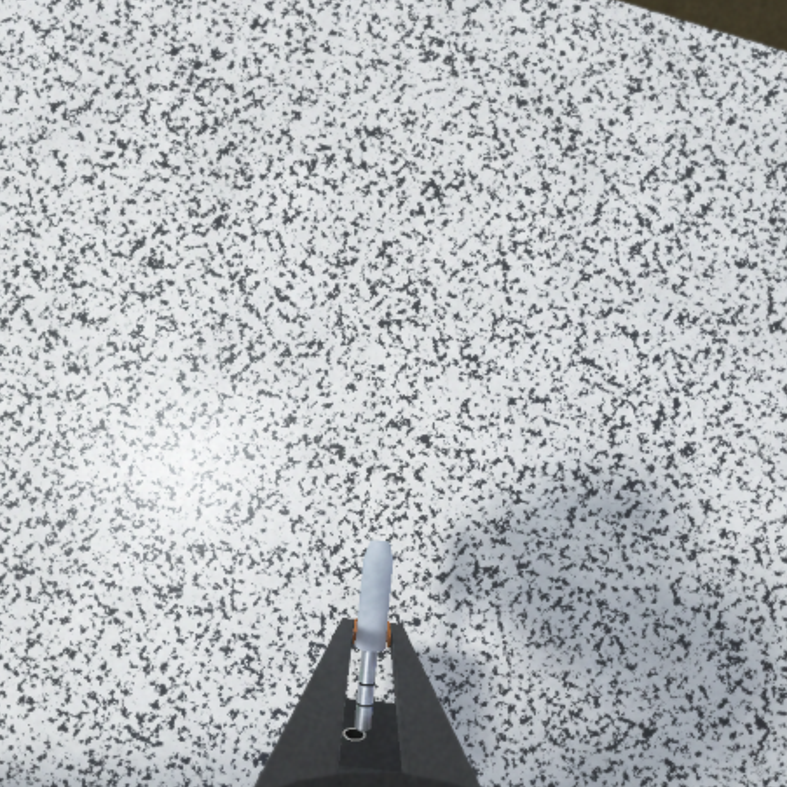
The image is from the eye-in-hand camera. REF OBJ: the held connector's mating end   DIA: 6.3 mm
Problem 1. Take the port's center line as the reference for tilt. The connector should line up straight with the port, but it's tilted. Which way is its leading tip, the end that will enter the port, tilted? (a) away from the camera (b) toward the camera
b
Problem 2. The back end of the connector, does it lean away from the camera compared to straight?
Yes
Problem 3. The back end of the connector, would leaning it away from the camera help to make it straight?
No
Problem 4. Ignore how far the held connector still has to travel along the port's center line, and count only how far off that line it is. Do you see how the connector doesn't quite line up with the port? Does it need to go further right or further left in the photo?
It needs to go further left.
